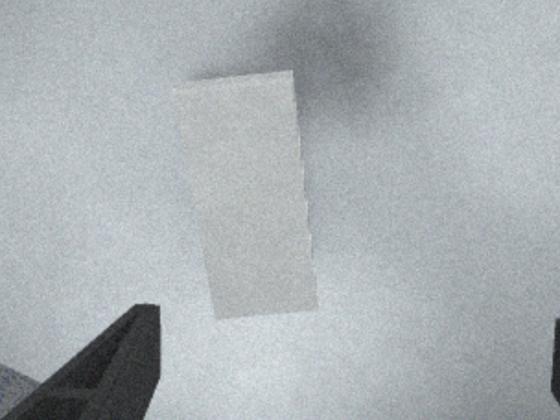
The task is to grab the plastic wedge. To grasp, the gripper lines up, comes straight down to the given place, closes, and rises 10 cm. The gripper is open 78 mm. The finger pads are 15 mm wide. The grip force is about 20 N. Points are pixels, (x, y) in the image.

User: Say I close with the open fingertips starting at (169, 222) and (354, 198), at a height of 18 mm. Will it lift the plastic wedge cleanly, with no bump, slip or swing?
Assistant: No.
